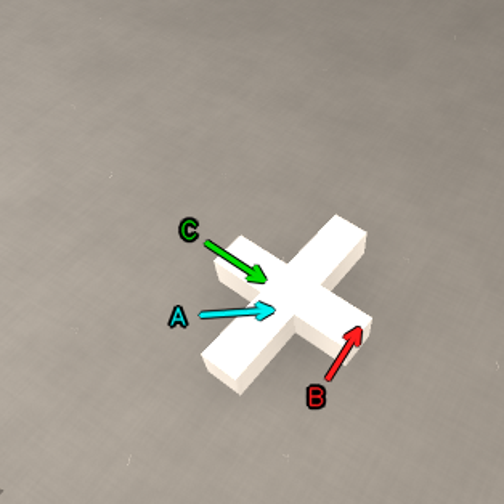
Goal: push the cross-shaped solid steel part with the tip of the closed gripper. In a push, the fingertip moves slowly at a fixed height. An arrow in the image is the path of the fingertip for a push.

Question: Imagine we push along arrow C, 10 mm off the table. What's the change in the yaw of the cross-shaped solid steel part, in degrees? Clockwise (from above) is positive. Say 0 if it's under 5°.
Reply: 0
